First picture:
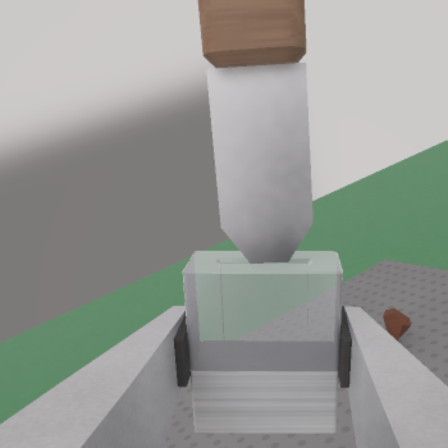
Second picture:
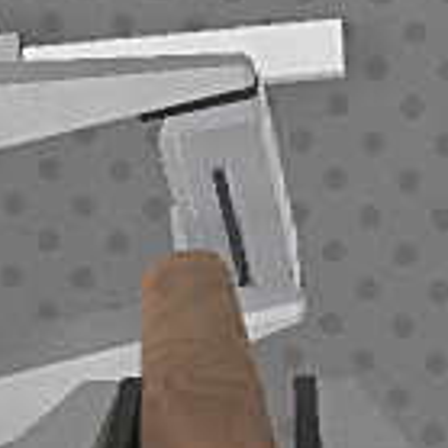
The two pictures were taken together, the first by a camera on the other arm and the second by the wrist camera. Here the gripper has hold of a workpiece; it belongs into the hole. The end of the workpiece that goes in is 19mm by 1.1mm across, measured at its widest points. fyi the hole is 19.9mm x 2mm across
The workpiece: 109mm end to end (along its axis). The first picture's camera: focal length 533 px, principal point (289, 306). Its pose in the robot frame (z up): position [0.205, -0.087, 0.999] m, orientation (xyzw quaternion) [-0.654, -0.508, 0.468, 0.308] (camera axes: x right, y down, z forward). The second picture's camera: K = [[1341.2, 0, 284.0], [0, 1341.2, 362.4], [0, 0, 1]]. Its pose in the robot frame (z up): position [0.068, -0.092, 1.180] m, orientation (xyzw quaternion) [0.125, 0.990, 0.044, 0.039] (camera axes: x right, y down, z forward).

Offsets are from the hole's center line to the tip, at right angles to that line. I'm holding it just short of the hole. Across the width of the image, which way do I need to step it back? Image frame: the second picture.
To the right.

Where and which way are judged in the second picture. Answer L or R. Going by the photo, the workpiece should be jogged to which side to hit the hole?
R

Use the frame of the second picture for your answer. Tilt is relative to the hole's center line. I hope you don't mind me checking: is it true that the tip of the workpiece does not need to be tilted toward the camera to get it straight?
No

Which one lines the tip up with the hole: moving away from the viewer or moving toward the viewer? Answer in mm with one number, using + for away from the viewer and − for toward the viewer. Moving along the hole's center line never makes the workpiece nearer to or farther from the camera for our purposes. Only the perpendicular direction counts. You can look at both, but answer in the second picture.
-4.2

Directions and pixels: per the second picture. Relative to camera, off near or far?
Far

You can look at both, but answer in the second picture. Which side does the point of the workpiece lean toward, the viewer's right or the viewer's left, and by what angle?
The viewer's left, 4.4°

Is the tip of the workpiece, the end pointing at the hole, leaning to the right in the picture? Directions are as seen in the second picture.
No
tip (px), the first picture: (269, 262)
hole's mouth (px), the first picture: (264, 260)
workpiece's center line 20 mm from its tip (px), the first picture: (263, 164)
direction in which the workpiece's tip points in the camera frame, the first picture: [0.06, 0.96, 0.28]
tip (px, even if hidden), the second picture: (185, 253)
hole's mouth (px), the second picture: (231, 230)
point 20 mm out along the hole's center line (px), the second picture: (228, 270)
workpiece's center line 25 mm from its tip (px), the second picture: (191, 293)
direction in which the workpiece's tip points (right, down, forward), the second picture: [-0.10, -0.31, 0.95]
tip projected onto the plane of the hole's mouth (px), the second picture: (186, 249)
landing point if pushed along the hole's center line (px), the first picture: (269, 271)

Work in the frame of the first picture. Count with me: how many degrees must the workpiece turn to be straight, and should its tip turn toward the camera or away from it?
6.1 degrees, away from the camera.

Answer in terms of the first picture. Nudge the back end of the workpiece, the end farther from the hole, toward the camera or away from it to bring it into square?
Toward the camera
